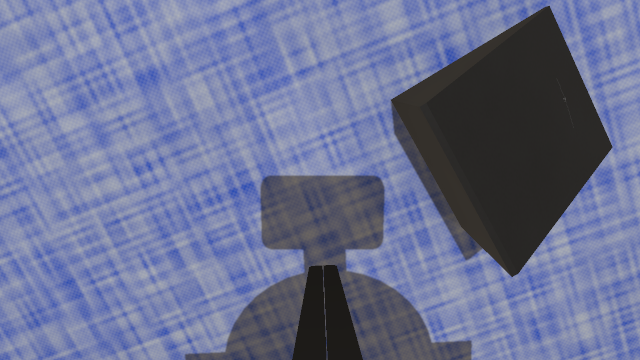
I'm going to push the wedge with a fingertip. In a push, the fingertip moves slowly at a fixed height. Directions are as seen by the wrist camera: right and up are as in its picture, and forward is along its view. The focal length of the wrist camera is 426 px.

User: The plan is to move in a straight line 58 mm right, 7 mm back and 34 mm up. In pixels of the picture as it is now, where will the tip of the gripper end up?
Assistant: (525, 156)

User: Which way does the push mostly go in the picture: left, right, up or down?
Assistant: right

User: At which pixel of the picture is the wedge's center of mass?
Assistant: (495, 141)

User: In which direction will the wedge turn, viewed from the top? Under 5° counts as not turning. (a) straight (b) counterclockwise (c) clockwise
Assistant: a

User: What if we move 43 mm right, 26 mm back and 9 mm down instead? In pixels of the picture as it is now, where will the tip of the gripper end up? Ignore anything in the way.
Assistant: (501, 329)
